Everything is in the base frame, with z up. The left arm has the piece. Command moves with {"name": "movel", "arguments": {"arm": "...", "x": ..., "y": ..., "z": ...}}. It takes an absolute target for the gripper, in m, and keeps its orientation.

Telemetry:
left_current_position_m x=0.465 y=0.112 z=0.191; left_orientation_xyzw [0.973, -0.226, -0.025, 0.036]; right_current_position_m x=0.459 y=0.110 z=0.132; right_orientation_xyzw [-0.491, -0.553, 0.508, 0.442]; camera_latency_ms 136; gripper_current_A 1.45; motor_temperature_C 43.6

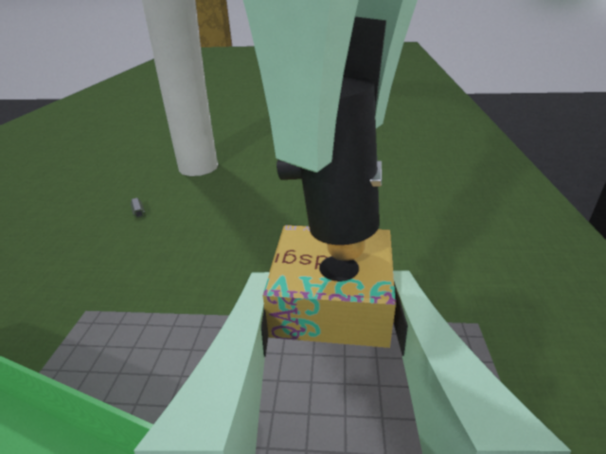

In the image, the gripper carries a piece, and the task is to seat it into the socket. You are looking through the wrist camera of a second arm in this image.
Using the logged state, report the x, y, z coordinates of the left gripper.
x=0.465 y=0.112 z=0.191
